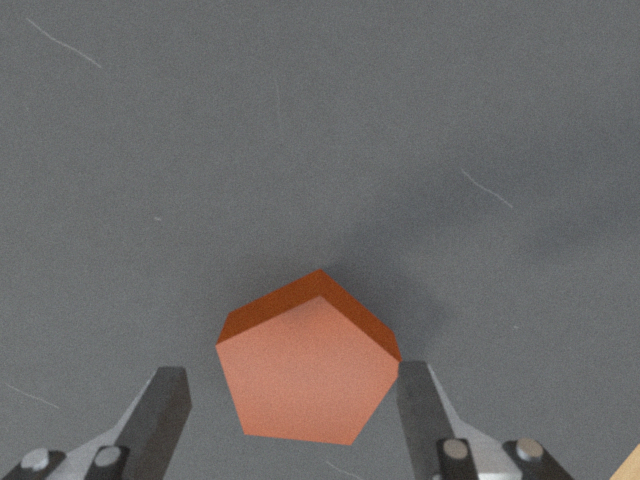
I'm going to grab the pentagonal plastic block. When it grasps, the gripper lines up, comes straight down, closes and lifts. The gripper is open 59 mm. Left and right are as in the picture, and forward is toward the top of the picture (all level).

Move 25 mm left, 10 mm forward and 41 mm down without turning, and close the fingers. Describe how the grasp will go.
A finger hits the pentagonal plastic block on the way in.

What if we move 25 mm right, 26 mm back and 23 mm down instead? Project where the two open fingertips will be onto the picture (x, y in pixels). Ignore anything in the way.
(285, 398) and (448, 394)

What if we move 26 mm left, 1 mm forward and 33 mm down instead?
(146, 318) and (309, 314)

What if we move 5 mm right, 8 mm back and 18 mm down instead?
(225, 368) and (400, 364)

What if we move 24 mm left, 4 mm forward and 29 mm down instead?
(145, 320) and (313, 315)

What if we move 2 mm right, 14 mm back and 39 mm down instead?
(230, 346) and (381, 342)

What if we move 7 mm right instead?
(213, 386) and (420, 381)

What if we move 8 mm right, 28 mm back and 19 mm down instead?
(237, 411) and (403, 407)
